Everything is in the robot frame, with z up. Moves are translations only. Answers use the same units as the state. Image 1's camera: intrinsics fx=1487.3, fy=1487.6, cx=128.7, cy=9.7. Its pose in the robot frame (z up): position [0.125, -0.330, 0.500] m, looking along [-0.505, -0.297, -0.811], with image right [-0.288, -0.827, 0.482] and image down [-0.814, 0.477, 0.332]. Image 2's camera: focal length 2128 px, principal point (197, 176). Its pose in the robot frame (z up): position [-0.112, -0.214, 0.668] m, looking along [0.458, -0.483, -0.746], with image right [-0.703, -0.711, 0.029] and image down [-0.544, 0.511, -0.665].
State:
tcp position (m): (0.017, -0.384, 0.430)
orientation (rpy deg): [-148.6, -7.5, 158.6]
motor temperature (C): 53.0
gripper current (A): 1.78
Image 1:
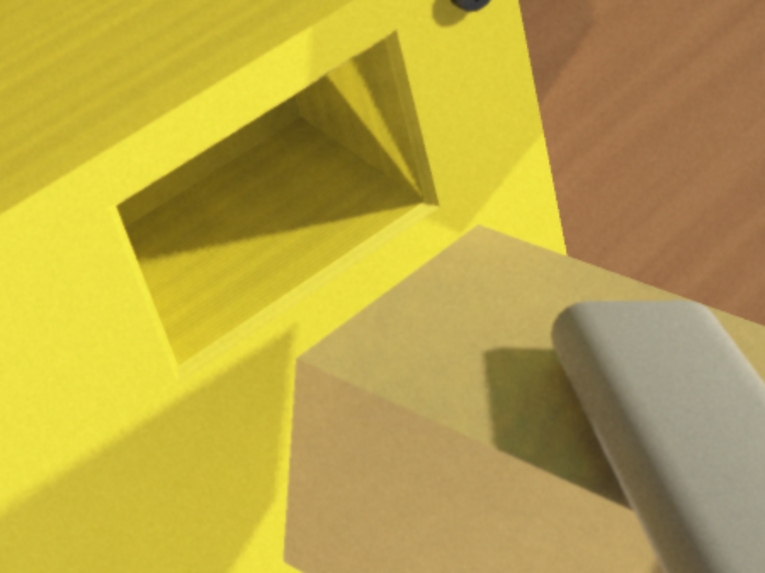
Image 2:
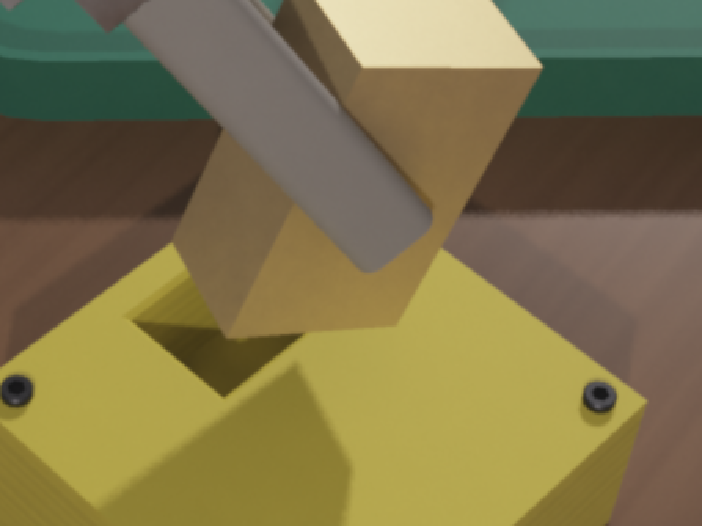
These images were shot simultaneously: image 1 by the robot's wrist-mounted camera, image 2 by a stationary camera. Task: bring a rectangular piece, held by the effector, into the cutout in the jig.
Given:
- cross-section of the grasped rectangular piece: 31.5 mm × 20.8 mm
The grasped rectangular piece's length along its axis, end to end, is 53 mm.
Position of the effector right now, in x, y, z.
(0.017, -0.384, 0.430)
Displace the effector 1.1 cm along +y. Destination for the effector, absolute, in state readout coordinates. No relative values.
(0.017, -0.373, 0.430)
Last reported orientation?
[-148.6, -7.5, 158.6]
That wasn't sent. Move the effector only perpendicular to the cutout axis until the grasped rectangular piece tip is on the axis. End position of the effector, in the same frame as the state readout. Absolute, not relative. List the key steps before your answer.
Now at (0.017, -0.384, 0.430)
Move by (0.010, -0.003, 0.000)
x: 0.017 + 0.010 = 0.027
y: -0.384 - 0.003 = -0.387
z: 0.430 + 0.000 = 0.430
So: (0.027, -0.387, 0.430)
